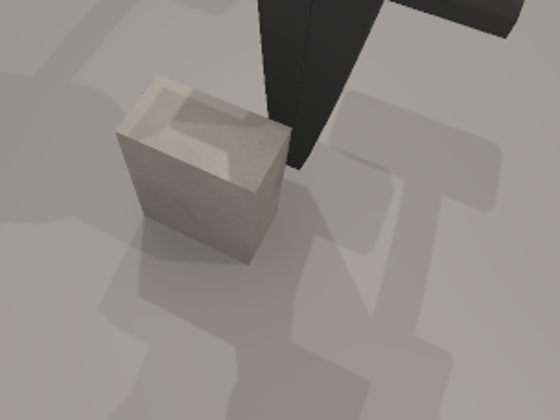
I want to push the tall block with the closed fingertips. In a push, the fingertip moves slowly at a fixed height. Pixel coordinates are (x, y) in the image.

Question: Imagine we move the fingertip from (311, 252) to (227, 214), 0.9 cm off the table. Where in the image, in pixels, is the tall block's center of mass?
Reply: (207, 178)

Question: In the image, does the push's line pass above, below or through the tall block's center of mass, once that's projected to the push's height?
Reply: Through it

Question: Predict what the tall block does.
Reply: It slides along with almost no turn.
